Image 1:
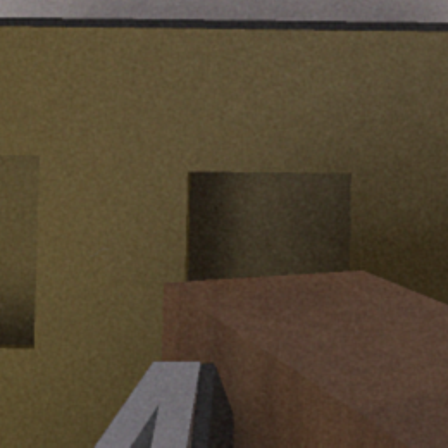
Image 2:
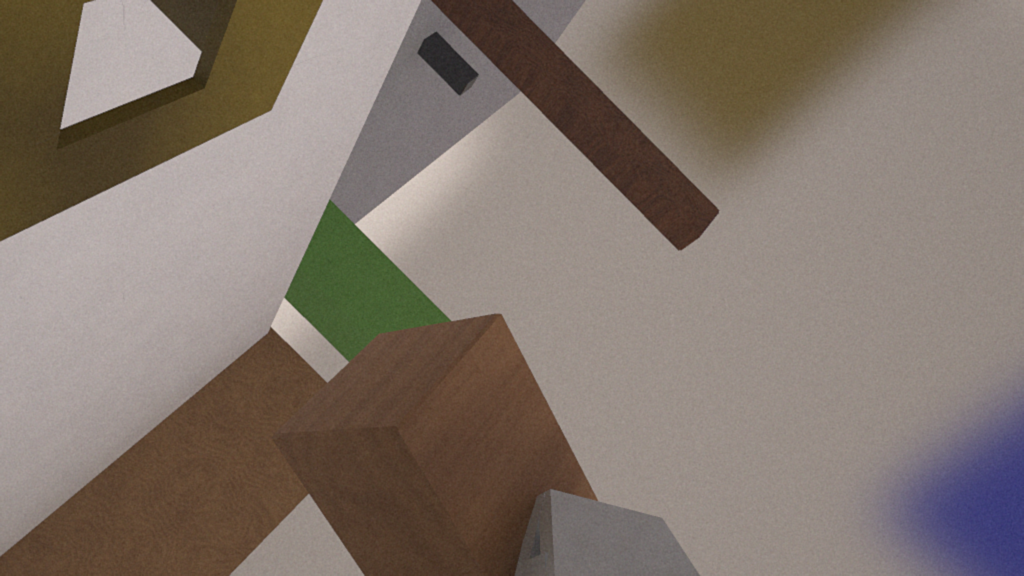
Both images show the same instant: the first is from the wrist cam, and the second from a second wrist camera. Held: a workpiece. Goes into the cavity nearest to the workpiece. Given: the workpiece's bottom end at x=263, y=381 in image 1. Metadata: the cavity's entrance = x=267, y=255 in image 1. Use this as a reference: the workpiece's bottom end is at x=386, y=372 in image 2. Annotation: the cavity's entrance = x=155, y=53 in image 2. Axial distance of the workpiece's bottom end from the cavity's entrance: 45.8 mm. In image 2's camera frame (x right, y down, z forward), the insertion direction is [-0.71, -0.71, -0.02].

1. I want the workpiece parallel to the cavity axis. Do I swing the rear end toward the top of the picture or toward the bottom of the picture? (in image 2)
Up

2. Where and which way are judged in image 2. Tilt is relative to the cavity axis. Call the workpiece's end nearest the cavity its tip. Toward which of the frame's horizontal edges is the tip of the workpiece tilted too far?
Toward the top edge

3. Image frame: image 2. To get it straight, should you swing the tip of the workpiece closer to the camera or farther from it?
farther

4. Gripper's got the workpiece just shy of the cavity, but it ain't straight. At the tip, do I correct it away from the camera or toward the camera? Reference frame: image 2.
Away
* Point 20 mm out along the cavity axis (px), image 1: x=248, y=282
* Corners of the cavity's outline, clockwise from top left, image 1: x=187, y=171, x=351, y=173, x=348, y=340, x=183, y=337
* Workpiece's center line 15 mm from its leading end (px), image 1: x=312, y=418
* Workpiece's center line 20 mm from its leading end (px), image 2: x=461, y=499
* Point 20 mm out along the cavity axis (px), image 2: x=276, y=174
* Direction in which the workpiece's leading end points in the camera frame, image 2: [-0.43, -0.84, -0.33]
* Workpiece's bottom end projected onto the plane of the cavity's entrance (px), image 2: x=109, y=97
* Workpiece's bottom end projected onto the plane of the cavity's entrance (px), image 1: x=304, y=294

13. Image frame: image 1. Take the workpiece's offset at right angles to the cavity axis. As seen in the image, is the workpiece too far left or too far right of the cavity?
Too far right

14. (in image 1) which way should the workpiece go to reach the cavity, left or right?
left
